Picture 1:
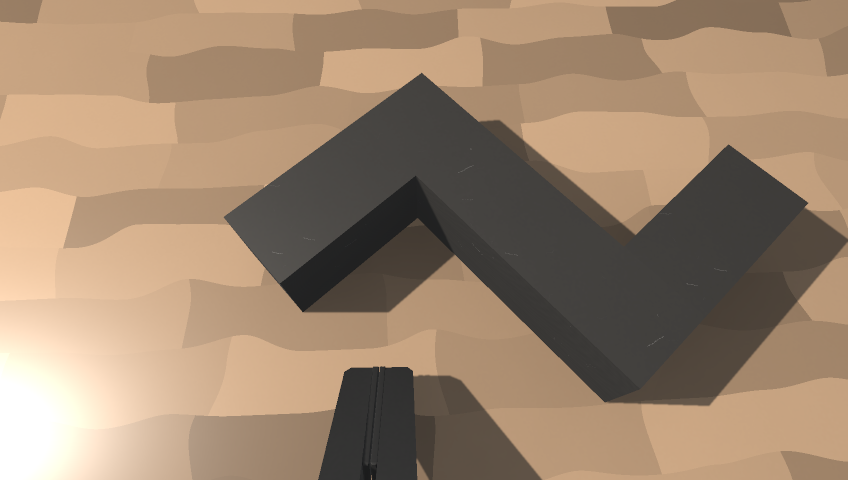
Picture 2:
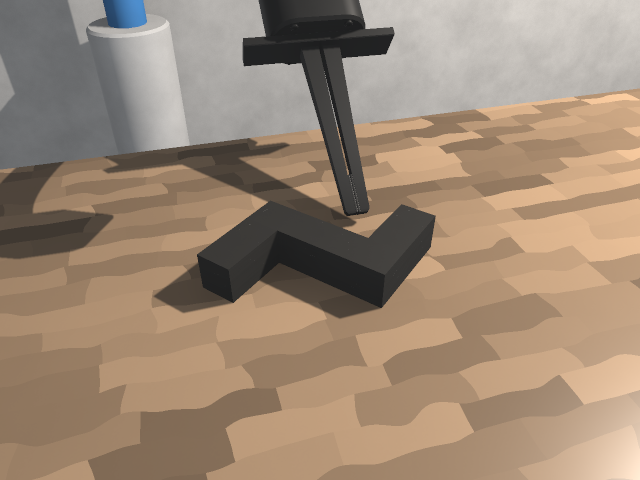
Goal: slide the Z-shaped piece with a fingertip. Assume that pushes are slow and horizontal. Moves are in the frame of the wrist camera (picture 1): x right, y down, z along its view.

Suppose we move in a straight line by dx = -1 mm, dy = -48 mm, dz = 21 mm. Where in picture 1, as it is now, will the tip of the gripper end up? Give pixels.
(381, 165)

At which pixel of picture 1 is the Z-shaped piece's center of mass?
(509, 230)

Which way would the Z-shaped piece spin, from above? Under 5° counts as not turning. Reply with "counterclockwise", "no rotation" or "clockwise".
clockwise

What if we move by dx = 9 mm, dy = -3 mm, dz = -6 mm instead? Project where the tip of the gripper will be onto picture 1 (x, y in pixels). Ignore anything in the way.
(423, 366)

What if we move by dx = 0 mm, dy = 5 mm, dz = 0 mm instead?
(379, 397)
